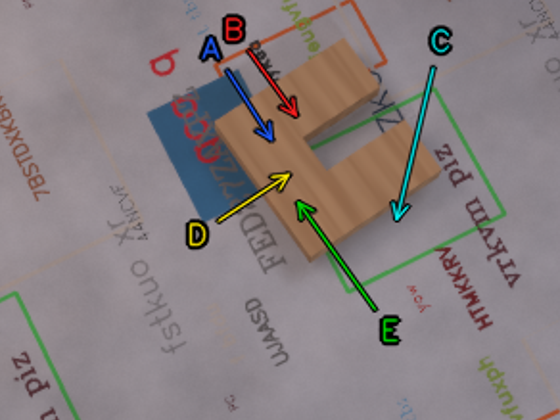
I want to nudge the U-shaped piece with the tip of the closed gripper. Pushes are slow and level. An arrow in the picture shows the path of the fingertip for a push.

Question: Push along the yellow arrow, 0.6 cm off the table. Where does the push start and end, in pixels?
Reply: From (218, 220) to (288, 174)

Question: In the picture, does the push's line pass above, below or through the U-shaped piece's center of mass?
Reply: Through it

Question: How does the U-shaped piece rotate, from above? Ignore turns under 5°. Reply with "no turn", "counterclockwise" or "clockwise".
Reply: no turn
